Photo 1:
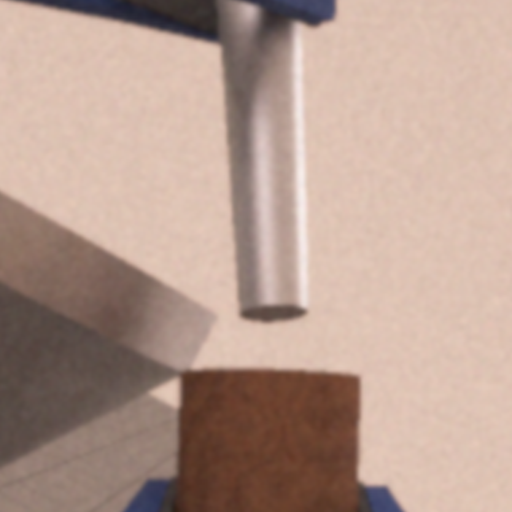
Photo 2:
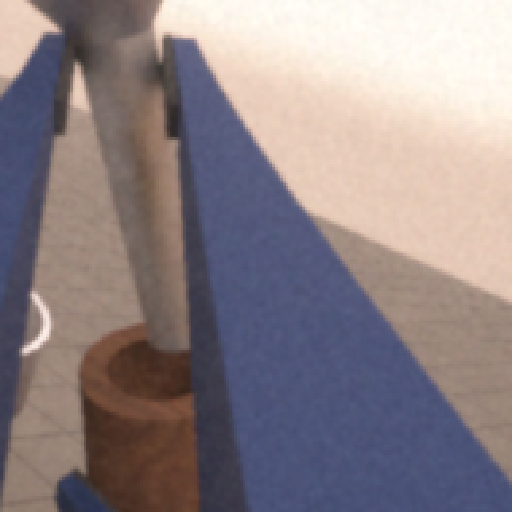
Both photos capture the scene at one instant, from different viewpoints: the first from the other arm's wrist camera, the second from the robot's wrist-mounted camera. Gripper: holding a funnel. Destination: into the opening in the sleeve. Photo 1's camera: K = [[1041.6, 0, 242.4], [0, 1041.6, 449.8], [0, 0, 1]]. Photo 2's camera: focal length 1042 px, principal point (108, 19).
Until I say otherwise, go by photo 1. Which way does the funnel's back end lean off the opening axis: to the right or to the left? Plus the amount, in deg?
4 degrees left
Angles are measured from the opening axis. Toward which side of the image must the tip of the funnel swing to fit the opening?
Left
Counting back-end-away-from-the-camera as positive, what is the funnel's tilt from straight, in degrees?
8 degrees
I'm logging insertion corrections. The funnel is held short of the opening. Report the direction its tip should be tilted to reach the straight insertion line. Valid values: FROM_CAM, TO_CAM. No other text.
FROM_CAM
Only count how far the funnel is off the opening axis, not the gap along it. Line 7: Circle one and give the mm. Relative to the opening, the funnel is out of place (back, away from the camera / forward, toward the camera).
Forward, toward the camera, 4.2 mm
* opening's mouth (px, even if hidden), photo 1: (270, 374)
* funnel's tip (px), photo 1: (273, 313)
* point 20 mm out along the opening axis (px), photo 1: (275, 220)
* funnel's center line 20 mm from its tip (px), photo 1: (266, 161)
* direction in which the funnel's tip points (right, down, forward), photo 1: [0.04, 0.99, -0.14]
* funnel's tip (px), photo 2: (179, 333)
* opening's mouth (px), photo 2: (158, 367)
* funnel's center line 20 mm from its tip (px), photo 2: (150, 205)
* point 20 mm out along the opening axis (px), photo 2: (152, 245)
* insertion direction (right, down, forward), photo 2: [0.06, 0.96, 0.29]
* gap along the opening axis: 0.74 cm
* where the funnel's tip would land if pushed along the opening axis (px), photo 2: (180, 378)
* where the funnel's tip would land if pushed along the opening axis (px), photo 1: (271, 372)
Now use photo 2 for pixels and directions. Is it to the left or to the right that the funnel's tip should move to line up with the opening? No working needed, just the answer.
left
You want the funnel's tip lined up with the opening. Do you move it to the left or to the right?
left
